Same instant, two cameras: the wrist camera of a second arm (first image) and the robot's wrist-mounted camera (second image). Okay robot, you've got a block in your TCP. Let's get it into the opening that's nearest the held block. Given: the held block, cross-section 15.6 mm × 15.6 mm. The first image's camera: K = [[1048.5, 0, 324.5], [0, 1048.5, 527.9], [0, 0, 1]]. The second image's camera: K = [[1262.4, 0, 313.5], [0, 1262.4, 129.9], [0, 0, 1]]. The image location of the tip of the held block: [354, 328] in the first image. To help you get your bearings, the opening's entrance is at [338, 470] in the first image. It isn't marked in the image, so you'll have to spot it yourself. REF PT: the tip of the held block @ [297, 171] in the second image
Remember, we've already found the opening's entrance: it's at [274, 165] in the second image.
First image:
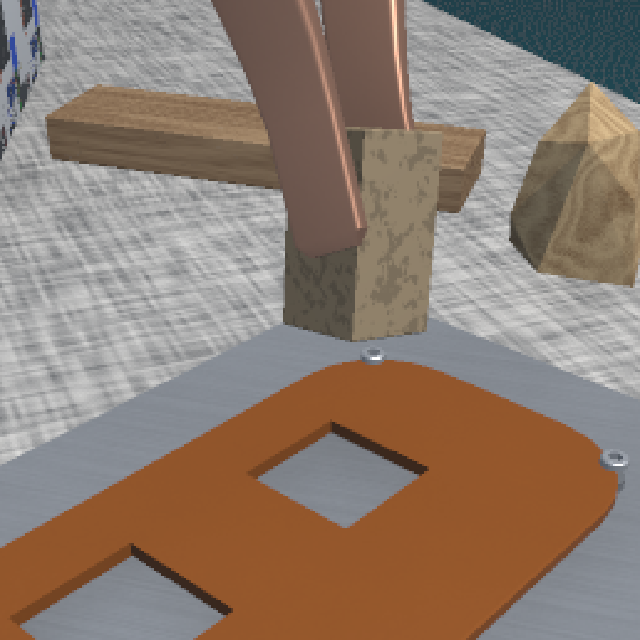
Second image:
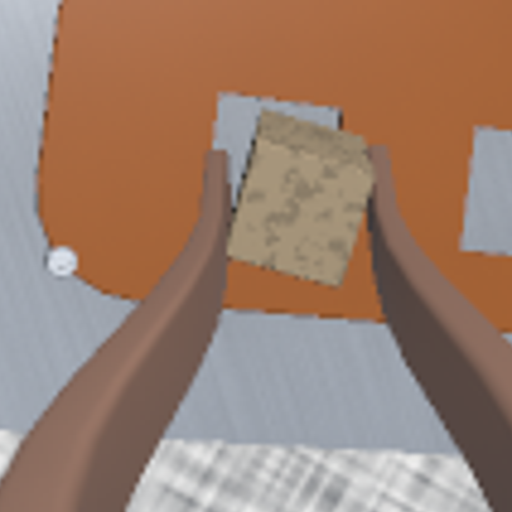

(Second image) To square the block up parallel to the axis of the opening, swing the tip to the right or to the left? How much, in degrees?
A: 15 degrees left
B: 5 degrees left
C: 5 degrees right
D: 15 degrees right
A

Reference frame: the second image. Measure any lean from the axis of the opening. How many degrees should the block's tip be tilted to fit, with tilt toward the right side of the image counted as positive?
-15°

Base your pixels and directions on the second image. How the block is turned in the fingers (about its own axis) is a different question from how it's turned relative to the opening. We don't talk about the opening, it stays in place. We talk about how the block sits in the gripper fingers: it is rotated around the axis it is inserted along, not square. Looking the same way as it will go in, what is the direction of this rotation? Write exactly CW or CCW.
CW

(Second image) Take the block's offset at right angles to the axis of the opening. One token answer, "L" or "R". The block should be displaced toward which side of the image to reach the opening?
R

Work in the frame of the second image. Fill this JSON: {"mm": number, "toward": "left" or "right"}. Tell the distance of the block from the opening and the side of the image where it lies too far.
{"mm": 3.0, "toward": "left"}

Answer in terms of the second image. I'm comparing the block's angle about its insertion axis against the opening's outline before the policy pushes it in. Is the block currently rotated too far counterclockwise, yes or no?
No.

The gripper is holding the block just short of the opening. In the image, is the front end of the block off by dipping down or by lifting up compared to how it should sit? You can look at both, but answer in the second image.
up

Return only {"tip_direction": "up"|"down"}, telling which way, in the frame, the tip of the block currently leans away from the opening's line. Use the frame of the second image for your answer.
{"tip_direction": "up"}
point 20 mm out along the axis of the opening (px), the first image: [341, 365]
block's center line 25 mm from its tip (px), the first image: [364, 155]
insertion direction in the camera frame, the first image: [-0.02, 0.78, 0.63]
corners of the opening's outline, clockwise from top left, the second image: [219, 92], [344, 109], [328, 236], [203, 222]
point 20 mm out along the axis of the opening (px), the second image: [307, 171]
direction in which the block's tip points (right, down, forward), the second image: [-0.02, -0.16, 0.99]
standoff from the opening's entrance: 25.2 mm
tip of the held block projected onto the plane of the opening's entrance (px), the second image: [257, 163]
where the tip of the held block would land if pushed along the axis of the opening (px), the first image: [349, 463]
